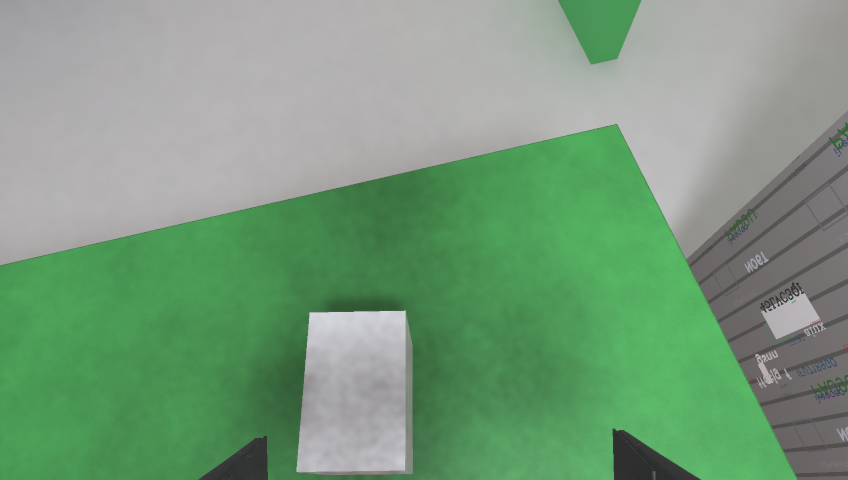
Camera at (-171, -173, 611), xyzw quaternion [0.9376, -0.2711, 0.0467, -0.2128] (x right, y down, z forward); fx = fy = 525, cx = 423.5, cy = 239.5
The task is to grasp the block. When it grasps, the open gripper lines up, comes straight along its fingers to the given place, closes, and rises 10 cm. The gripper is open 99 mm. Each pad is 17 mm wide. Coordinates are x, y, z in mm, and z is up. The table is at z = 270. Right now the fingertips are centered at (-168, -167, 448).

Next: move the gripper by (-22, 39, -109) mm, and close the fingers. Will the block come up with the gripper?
Yes

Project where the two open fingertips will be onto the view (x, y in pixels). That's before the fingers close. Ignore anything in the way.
(259, 425) and (459, 421)

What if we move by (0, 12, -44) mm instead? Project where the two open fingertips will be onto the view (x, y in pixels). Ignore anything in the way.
(288, 439) and (555, 433)
